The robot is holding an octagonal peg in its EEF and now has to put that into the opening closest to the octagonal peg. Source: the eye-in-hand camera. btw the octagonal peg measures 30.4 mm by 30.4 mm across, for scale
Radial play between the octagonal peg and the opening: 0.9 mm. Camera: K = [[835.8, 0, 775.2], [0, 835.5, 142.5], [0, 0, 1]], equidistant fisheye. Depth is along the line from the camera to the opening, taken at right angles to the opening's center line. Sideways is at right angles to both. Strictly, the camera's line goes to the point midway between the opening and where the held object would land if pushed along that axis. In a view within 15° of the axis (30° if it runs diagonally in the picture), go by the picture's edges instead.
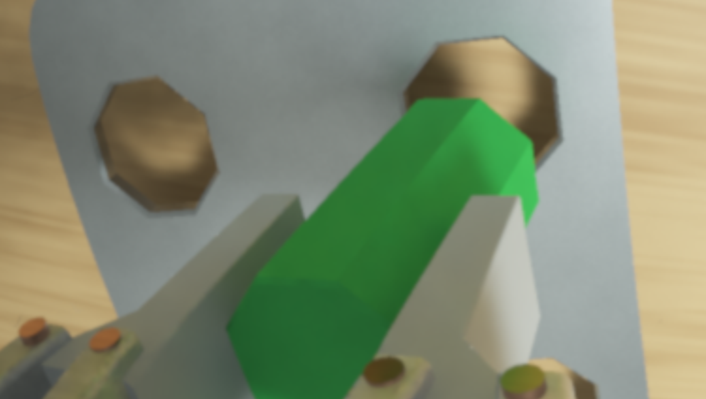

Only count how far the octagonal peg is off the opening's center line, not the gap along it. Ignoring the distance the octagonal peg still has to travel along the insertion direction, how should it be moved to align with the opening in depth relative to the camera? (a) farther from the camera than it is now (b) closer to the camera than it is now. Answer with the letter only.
b

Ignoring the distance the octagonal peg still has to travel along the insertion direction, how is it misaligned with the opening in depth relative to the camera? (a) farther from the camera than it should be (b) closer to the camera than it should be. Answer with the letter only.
a

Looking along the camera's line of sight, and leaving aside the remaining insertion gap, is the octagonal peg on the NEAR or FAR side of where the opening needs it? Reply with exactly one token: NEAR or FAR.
FAR

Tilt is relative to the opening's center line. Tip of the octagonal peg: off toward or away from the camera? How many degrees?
Toward, 5°

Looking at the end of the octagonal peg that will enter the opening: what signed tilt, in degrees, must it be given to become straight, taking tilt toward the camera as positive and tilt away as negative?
-5°

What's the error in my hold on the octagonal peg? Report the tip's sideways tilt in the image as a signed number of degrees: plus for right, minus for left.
10°

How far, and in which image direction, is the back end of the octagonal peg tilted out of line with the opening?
10° to the left
